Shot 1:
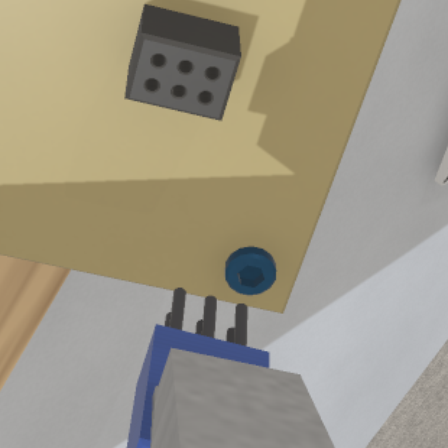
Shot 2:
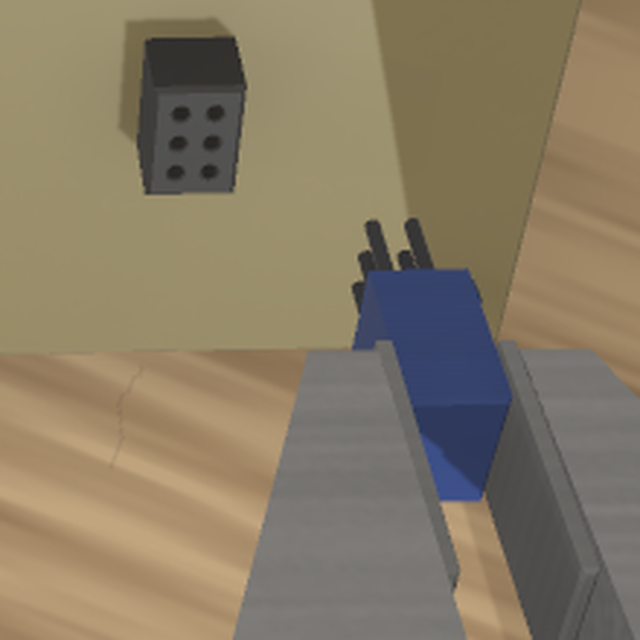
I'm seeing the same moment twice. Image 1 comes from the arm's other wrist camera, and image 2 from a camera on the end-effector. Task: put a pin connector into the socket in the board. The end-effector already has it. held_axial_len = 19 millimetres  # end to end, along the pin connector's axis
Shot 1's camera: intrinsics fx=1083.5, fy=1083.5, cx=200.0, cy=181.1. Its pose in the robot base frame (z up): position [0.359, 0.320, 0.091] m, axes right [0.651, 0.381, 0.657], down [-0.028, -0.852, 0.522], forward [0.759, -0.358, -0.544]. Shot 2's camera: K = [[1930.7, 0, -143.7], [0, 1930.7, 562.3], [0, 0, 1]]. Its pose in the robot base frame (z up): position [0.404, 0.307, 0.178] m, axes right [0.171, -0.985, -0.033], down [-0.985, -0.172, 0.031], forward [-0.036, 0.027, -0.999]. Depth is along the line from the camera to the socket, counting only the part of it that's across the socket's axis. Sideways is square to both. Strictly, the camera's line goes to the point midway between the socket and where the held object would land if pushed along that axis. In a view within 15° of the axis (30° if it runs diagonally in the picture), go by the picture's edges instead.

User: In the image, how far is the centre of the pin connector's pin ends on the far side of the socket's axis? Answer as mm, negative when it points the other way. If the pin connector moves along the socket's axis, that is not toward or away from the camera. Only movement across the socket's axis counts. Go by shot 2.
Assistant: -1
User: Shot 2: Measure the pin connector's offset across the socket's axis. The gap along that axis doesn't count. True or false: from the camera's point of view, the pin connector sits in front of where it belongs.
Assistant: True
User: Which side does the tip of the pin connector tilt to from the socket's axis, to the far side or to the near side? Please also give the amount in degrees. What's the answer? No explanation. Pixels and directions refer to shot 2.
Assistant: 3.4 degrees to the near side
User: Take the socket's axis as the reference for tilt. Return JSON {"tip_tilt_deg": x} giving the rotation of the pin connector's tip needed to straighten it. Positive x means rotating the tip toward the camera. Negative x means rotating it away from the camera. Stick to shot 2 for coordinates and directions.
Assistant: {"tip_tilt_deg": -3.4}
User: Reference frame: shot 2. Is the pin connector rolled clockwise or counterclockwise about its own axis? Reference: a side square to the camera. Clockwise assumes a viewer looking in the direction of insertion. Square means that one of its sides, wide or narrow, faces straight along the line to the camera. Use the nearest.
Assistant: clockwise
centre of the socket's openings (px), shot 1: (182, 79)
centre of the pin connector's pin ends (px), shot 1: (206, 312)
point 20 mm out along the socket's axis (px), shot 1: (179, 192)
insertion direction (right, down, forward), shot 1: [0.00, -0.51, 0.86]
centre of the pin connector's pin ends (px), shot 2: (384, 256)
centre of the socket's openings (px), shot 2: (195, 144)
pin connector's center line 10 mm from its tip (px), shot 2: (416, 357)
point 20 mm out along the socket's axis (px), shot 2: (228, 304)
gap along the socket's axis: 21 mm
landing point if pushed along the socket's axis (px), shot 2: (332, 86)
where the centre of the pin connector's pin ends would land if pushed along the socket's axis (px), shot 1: (204, 177)
